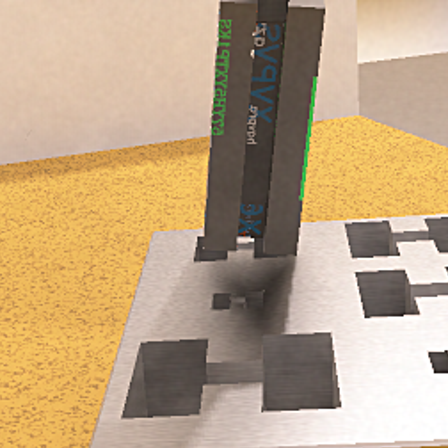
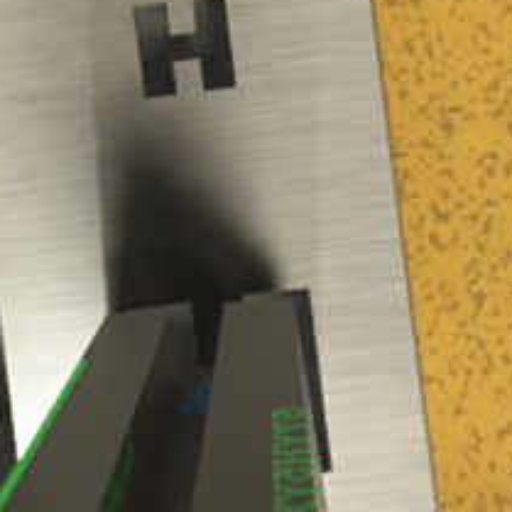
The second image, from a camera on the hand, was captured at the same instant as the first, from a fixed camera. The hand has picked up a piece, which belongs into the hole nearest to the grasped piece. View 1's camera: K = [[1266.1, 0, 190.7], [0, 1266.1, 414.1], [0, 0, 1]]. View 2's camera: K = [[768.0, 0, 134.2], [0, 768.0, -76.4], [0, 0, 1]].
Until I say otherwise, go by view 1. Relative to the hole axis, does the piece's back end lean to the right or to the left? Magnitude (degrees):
8 degrees right
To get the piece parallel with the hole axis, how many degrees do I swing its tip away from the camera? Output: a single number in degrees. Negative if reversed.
-11
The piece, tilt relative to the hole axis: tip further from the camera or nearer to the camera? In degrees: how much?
11 degrees further
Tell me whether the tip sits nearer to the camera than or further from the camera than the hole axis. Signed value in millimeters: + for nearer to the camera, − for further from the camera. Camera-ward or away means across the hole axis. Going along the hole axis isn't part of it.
+1.1
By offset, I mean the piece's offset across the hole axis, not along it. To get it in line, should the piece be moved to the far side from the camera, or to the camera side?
To the far side from the camera, 1.1 mm.
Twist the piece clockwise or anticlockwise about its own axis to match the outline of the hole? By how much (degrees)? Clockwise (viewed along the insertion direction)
1 degree clockwise
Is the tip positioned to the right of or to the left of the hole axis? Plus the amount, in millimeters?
3.6 mm right
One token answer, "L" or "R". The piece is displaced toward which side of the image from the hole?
R
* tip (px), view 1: (249, 231)
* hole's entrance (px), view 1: (240, 246)
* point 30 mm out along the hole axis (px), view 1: (236, 171)
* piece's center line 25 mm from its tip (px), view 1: (254, 172)
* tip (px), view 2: (212, 408)
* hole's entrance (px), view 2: (228, 391)
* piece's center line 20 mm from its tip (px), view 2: (204, 464)
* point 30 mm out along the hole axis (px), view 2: (252, 509)
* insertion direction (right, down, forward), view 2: [0.00, 0.00, 1.00]
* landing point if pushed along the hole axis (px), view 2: (209, 388)
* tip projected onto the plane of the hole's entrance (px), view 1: (250, 246)
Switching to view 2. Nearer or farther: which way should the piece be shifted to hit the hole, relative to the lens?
Farther
